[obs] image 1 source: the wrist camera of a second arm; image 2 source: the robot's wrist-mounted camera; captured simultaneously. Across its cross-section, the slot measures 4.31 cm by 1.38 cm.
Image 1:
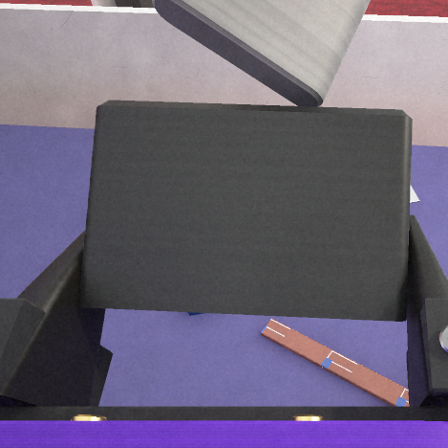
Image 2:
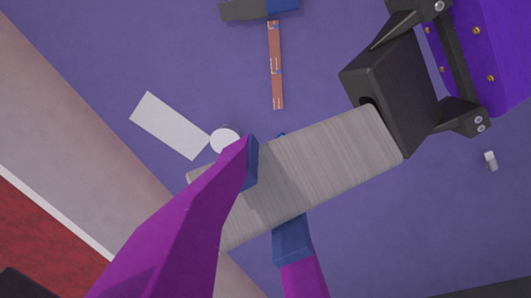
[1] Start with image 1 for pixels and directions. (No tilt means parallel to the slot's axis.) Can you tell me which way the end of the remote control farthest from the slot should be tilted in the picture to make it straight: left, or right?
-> Left
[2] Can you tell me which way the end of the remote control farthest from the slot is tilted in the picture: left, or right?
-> Right
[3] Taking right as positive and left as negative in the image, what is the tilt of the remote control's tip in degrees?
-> -21°
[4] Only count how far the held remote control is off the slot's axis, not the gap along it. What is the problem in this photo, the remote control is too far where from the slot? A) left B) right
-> A
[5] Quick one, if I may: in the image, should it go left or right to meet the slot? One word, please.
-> right
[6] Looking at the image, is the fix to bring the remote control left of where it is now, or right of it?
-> The fix is to bring it right.
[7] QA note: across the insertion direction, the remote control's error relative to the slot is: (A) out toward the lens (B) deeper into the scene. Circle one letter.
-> A
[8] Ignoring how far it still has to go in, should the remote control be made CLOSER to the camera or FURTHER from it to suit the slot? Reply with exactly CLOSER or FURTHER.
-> FURTHER
